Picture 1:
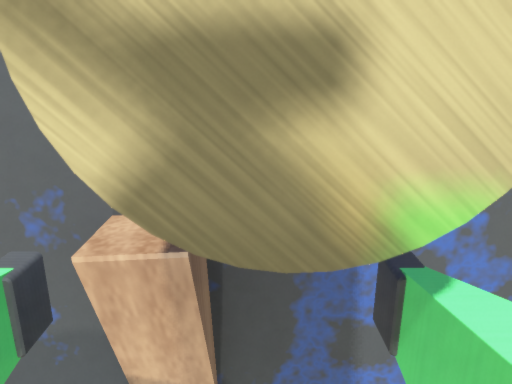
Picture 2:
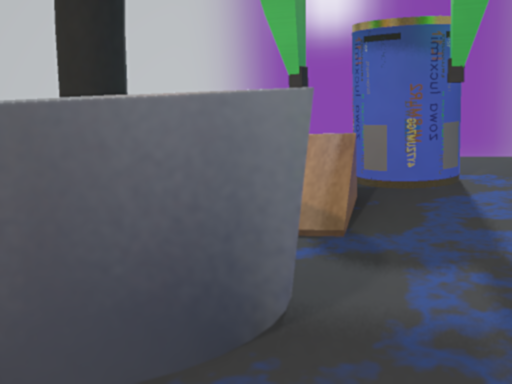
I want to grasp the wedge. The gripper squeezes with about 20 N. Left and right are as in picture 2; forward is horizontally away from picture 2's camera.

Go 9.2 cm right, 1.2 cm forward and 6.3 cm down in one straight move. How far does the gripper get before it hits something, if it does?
About 4.8 cm
